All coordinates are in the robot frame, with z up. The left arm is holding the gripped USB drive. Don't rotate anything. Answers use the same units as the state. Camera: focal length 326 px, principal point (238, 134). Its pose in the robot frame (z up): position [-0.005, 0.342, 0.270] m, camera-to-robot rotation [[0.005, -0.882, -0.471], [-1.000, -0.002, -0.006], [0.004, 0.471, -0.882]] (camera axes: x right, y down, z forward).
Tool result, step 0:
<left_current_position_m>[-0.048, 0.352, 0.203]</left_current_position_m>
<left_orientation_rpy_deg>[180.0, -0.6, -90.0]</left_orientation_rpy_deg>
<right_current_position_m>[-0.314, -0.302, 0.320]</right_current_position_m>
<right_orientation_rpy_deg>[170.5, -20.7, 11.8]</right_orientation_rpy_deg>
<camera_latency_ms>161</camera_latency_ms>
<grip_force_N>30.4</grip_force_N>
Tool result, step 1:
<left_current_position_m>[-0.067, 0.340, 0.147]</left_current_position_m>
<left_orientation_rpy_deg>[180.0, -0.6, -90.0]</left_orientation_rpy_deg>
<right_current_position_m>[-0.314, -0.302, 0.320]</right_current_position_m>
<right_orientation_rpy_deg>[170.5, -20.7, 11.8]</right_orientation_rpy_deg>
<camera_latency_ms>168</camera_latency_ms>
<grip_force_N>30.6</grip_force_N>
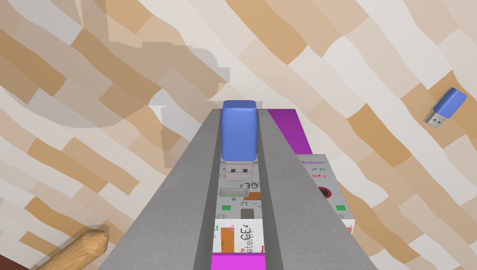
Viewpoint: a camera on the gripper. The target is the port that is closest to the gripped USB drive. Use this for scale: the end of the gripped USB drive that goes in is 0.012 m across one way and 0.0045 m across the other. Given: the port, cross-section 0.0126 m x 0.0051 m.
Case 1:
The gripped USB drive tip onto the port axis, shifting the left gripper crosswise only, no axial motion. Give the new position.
[-0.067, 0.342, 0.143]
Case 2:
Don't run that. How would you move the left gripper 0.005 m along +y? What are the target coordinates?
[-0.067, 0.345, 0.147]
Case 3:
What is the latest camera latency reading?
168 ms
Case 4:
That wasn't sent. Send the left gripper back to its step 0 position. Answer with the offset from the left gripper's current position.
[0.019, 0.012, 0.056]
